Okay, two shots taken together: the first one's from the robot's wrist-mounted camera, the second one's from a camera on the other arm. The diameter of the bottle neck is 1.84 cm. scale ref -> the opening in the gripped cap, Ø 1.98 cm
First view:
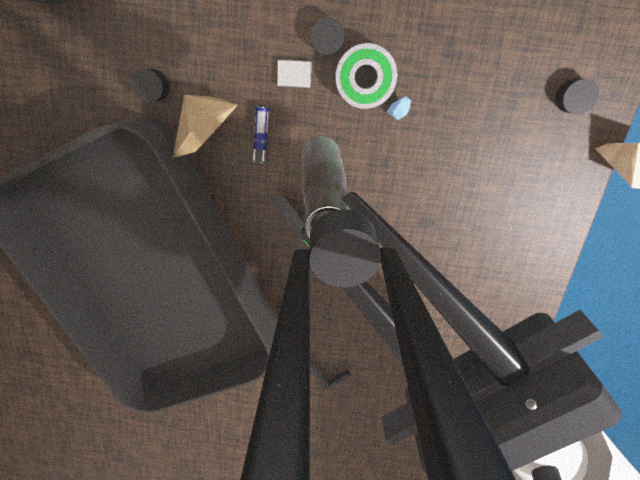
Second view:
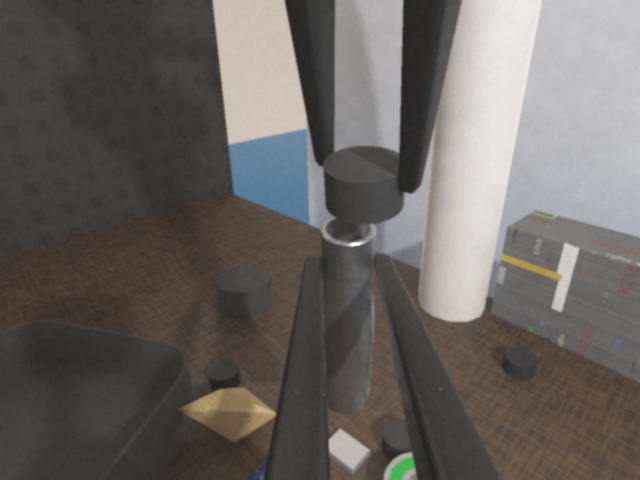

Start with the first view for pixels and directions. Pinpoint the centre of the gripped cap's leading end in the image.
(342, 237)
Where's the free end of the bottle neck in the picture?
(328, 227)
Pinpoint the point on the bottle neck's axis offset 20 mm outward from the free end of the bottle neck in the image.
(331, 255)
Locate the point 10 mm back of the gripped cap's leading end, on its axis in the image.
(344, 253)
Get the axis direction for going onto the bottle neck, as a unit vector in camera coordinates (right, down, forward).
[-0.03, -0.49, 0.87]
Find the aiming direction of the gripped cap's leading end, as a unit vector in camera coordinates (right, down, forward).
[-0.01, -0.53, 0.85]
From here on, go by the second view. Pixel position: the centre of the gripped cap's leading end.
(364, 203)
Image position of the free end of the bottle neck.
(348, 228)
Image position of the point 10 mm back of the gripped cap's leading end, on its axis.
(364, 174)
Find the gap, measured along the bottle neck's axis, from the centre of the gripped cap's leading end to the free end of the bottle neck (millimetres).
10.6 mm
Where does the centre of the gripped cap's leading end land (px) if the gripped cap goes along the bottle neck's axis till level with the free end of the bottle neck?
(362, 231)
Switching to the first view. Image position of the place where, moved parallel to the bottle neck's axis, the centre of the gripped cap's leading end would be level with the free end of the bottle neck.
(340, 224)
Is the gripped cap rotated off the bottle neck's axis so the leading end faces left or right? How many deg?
right, 1 degree
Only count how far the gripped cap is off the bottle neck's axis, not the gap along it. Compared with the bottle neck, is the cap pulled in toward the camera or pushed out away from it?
Pulled in
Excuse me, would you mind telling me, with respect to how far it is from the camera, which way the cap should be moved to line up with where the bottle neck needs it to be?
Farther from the camera
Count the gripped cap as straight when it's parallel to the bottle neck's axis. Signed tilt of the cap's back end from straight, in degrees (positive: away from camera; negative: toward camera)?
+2°
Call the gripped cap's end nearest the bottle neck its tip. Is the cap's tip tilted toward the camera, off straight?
Yes.
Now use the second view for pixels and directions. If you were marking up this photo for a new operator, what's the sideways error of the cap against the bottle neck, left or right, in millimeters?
Right, 4.8 mm
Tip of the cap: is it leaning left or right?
Right.
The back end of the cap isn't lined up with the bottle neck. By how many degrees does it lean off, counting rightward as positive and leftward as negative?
-2°
